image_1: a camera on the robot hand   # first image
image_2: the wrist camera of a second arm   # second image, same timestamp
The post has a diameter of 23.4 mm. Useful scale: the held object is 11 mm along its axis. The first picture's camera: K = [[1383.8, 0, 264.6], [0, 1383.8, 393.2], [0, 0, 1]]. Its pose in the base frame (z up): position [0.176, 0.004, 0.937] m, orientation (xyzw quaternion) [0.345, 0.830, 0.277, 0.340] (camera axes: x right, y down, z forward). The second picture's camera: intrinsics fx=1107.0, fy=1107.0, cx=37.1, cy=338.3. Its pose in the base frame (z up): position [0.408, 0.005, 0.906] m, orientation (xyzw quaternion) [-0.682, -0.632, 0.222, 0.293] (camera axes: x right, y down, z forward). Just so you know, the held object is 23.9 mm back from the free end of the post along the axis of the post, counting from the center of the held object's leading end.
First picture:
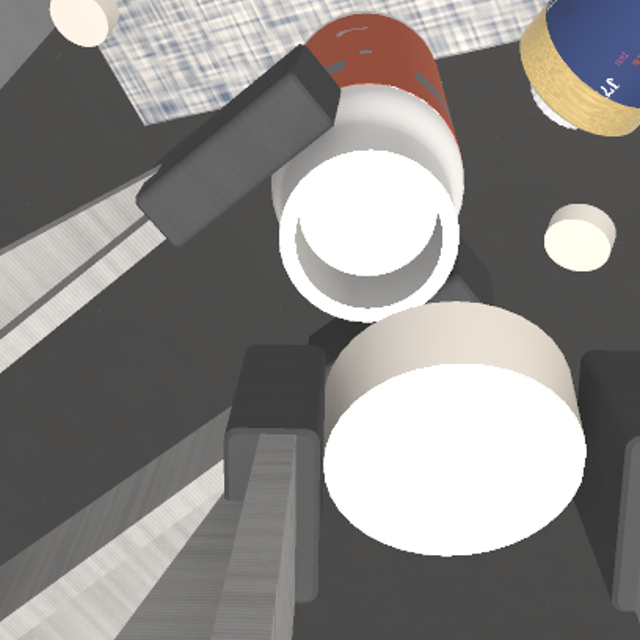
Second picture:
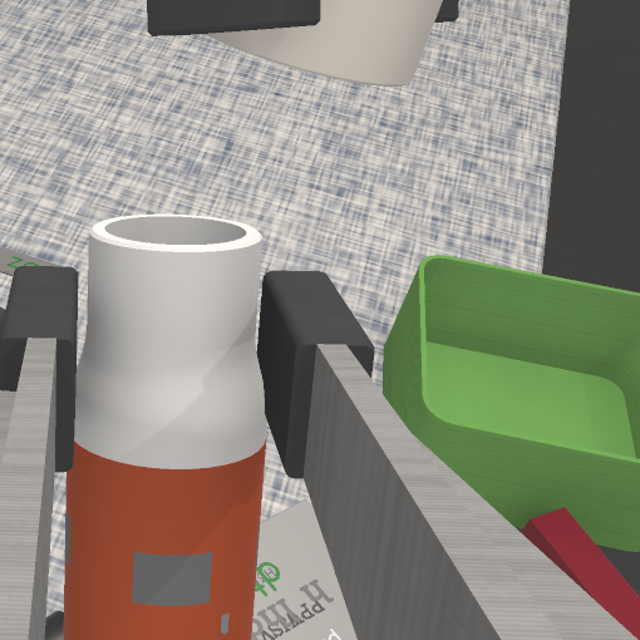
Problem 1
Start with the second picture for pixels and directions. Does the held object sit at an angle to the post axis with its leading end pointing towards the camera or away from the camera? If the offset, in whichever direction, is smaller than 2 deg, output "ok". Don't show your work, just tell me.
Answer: Away
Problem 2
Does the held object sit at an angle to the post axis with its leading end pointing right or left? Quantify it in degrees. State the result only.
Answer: 14 deg left
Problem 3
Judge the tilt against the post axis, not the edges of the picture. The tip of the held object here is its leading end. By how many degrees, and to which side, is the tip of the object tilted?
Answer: 14° to the left
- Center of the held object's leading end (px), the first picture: (447, 399)
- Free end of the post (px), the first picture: (368, 239)
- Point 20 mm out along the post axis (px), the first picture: (370, 292)
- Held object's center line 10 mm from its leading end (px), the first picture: (453, 457)
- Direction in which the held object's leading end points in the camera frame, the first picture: [0.03, -0.64, 0.77]
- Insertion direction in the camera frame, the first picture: [0.06, -0.41, 0.91]
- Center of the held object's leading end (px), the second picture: (300, 49)
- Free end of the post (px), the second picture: (175, 229)
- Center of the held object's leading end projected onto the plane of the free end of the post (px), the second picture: (286, 232)
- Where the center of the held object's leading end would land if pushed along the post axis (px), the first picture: (436, 325)
